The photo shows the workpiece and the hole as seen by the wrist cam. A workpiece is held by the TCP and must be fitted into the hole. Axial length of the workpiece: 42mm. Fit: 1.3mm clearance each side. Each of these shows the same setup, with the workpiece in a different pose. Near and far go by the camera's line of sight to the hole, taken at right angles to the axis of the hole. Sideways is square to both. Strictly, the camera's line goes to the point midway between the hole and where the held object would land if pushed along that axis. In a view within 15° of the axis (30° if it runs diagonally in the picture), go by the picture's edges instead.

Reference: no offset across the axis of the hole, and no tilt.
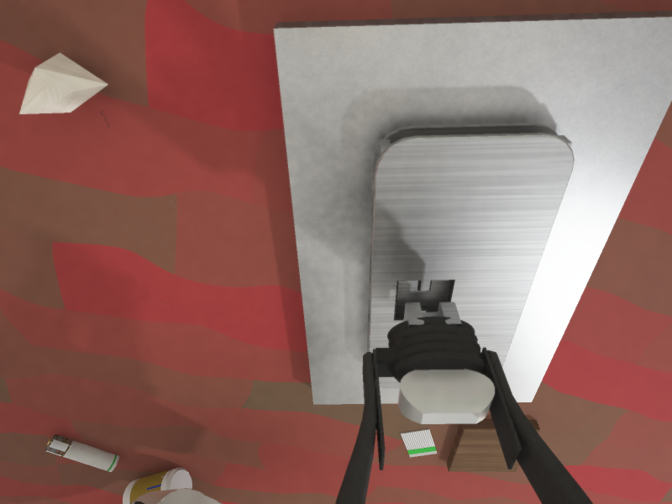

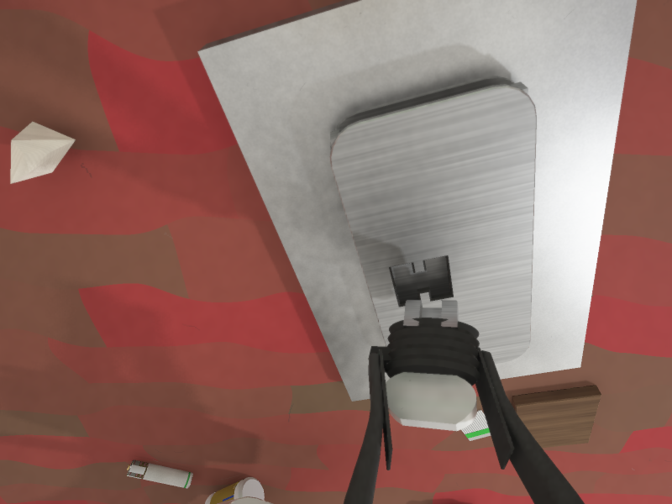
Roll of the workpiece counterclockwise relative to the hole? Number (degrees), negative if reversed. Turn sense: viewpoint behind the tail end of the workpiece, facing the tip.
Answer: -1

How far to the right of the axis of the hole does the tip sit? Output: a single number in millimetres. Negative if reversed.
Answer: 1

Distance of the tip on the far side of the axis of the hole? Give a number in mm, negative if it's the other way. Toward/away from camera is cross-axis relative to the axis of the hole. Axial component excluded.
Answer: 6

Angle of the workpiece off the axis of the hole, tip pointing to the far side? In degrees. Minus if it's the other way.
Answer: -8

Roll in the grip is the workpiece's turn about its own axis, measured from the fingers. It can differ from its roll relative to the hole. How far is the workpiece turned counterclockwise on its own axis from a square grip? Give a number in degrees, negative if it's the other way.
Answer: 14

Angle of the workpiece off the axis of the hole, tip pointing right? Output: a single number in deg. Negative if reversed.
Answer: 14

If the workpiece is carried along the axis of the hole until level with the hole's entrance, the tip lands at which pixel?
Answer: (428, 292)

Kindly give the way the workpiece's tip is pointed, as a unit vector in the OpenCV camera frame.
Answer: [0.19, -0.76, 0.63]

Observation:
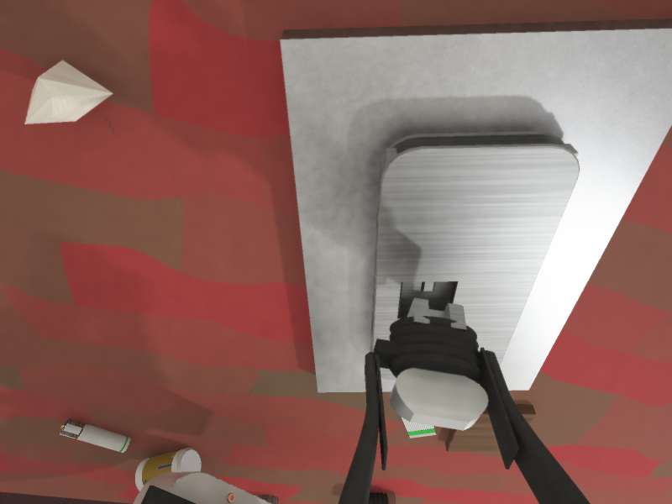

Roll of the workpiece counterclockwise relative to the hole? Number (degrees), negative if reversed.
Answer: -8

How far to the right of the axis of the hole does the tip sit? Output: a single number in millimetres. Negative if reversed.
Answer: 1

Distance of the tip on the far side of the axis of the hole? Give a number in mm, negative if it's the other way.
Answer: -5

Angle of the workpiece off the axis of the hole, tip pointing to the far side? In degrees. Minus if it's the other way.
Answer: 0

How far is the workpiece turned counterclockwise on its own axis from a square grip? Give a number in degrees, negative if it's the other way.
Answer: -8

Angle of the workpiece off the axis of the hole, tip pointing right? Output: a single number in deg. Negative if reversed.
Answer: 7

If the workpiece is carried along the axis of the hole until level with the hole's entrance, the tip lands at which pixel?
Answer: (426, 292)

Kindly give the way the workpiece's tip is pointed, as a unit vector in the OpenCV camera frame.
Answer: [0.11, -0.68, 0.72]

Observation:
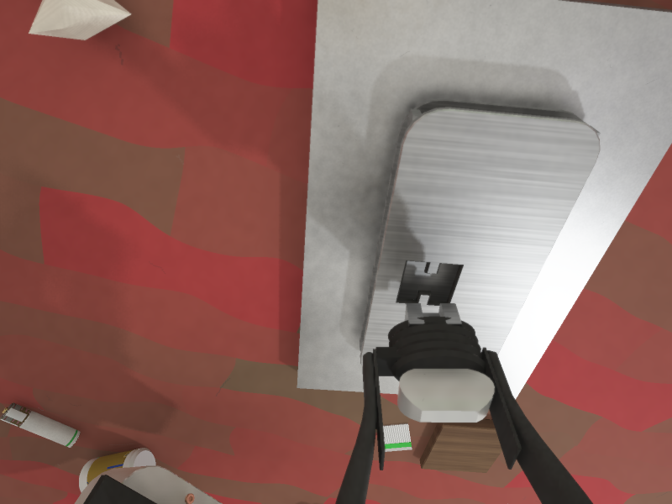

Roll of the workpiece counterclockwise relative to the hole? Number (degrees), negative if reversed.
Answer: 7

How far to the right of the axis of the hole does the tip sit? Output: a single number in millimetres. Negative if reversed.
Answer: -3

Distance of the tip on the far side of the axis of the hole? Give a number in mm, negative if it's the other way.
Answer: 7

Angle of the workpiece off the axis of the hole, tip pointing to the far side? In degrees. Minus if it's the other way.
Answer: 2

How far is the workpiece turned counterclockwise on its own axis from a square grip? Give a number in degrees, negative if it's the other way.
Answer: 0

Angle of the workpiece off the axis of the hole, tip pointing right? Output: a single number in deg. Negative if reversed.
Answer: 0

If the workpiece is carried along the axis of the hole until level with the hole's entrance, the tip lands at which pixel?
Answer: (423, 299)

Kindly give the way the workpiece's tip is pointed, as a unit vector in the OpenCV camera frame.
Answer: [0.03, -0.58, 0.82]

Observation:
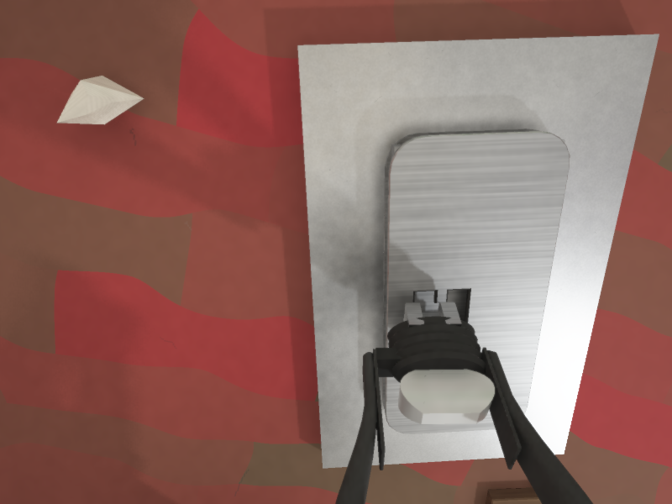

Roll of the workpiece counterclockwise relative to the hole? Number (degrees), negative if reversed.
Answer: 0

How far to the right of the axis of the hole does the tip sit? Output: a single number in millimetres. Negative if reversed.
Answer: -5

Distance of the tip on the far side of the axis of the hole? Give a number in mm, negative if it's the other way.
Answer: -3

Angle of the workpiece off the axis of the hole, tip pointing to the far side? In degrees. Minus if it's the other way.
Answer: -13

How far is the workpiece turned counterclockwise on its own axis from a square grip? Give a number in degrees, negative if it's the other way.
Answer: 0

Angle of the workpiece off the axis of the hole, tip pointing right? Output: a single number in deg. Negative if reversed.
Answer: 10

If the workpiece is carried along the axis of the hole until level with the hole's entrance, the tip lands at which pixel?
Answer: (425, 314)

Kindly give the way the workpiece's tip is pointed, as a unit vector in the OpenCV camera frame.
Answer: [0.00, -0.61, 0.79]
